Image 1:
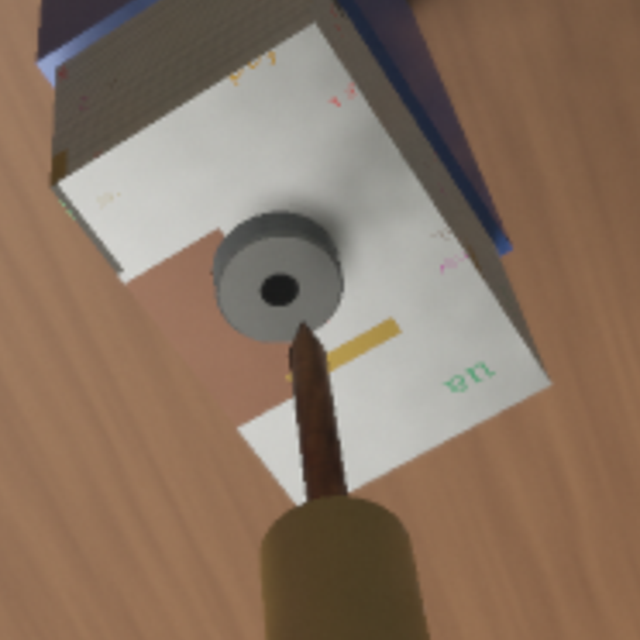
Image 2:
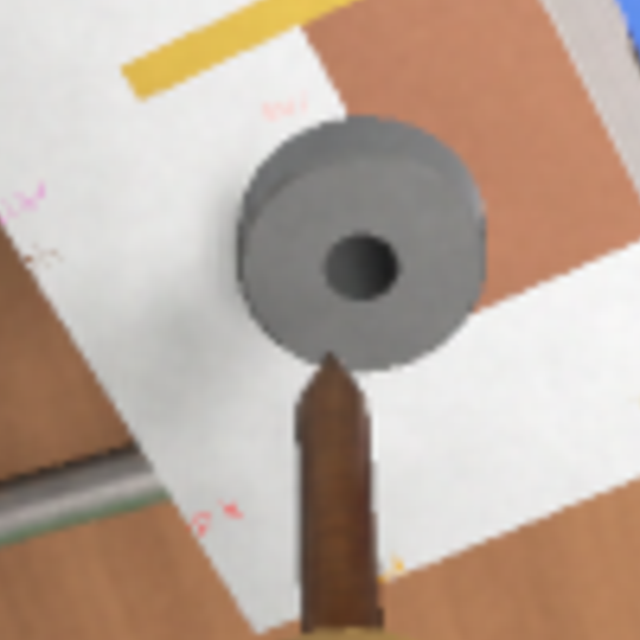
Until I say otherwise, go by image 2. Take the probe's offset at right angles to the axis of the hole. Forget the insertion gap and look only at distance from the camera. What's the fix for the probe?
Move it toward the camera.
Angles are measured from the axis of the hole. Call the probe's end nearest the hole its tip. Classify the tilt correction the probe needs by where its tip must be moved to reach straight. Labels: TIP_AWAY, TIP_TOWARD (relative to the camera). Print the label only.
TIP_TOWARD
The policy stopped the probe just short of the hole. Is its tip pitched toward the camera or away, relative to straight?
Its tip is pitched away from the camera.
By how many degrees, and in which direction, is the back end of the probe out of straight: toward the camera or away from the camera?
2°, toward the camera
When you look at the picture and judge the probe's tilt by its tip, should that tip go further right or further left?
The tip should go further right.
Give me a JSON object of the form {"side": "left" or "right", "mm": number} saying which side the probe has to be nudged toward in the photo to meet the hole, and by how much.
{"side": "right", "mm": 1.5}
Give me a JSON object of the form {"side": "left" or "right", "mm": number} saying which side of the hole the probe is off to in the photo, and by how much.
{"side": "left", "mm": 1.5}
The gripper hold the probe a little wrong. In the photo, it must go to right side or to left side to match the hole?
Right side
